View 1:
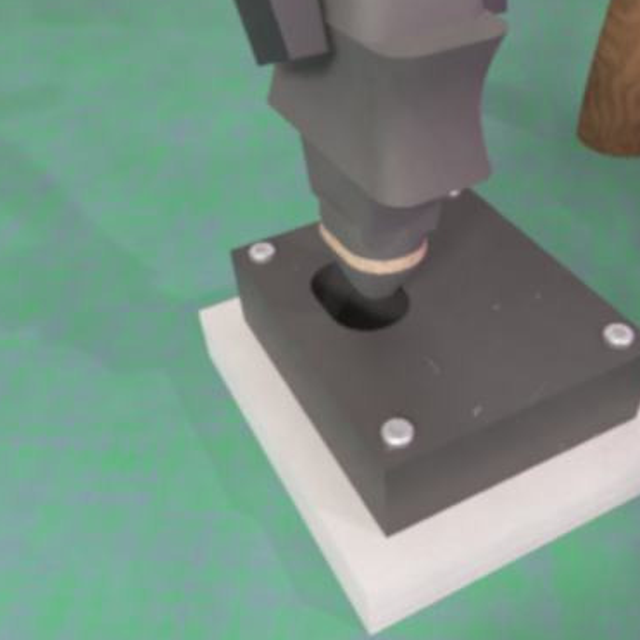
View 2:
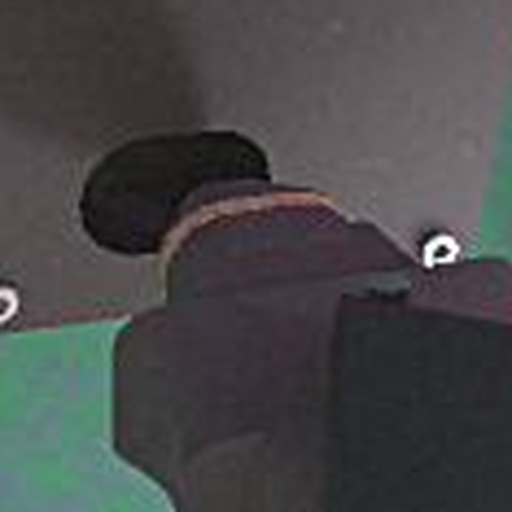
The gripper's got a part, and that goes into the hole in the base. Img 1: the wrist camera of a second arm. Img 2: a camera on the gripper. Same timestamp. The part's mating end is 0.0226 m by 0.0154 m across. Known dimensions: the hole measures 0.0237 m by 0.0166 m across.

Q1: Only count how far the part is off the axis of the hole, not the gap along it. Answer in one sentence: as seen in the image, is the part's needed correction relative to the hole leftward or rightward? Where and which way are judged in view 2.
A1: Its needed correction is leftward.
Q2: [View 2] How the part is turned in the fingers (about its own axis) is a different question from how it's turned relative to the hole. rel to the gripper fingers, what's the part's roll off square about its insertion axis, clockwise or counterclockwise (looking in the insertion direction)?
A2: counterclockwise
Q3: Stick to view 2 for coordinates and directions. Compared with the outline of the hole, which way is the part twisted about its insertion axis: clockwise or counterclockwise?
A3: It's twisted counterclockwise.
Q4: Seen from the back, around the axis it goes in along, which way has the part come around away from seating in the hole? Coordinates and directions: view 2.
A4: Counterclockwise
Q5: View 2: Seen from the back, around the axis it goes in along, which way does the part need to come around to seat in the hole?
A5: Clockwise
